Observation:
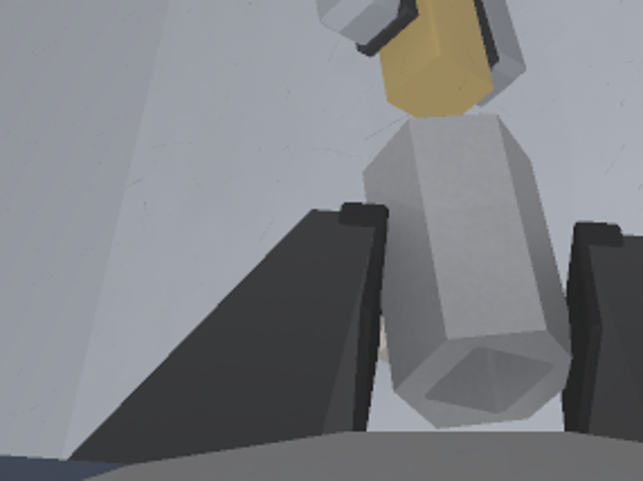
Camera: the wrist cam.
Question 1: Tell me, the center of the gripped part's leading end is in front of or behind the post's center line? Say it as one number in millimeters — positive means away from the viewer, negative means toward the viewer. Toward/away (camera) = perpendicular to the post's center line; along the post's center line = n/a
-1.1
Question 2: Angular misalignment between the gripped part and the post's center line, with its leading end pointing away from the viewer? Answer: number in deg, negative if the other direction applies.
0
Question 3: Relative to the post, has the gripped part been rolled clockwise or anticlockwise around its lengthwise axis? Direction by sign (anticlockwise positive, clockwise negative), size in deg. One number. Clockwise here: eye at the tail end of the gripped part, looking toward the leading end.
10
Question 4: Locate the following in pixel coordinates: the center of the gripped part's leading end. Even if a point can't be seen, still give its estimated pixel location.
(447, 164)
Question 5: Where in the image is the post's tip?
(440, 94)
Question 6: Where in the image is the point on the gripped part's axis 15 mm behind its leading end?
(468, 271)
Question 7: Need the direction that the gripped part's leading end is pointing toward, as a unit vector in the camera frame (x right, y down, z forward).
[-0.18, -0.76, 0.63]
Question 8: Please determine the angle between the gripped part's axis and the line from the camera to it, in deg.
50
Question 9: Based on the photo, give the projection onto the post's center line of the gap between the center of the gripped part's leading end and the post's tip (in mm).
11.8
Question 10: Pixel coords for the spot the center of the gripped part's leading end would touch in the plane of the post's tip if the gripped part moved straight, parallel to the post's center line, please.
(432, 89)
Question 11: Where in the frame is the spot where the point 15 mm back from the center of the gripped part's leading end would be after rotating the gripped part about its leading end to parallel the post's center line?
(468, 271)
